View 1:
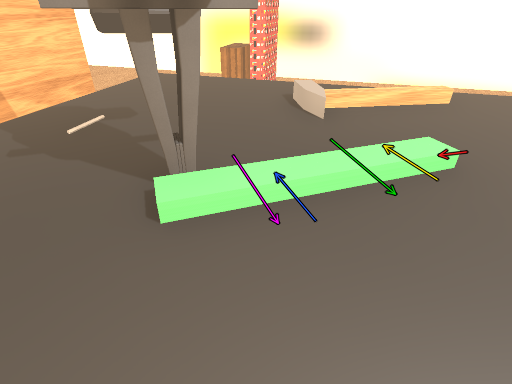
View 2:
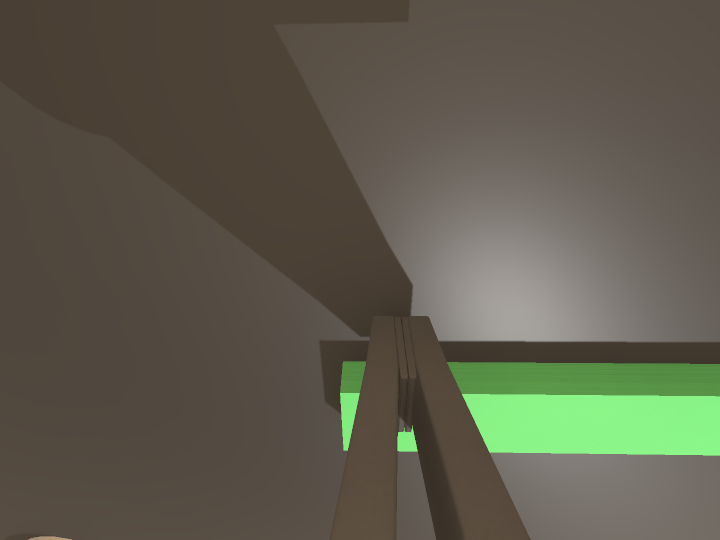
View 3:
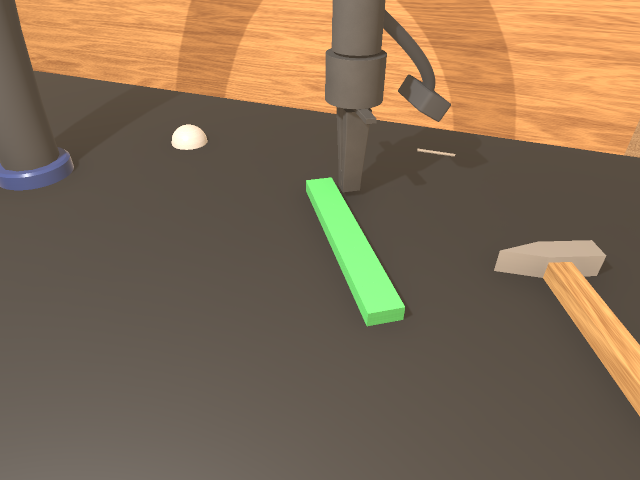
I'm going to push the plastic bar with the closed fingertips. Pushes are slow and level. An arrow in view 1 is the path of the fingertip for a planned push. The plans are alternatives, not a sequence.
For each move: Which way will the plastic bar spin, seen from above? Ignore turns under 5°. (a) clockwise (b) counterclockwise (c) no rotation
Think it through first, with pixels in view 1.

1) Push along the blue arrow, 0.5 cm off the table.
Center of mass: (319, 172)
Path: (315, 220) to (275, 173)
Looking along the push, its line passes 3.0 cm left of the center of mass.
Pushing on the left turns it clockwise.
Answer: a

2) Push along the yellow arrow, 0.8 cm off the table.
Center of mass: (319, 172)
Path: (437, 179) to (384, 145)
Looking along the push, its line passes 7.5 cm right of the center of mass.
Pushing on the right turns it counterclockwise.
Answer: b

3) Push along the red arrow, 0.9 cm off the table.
Center of mass: (319, 172)
Path: (466, 151) to (439, 155)
Looking along the push, its line passes 0.1 cm right of the center of mass.
That leaves almost no lever to turn it.
Answer: c
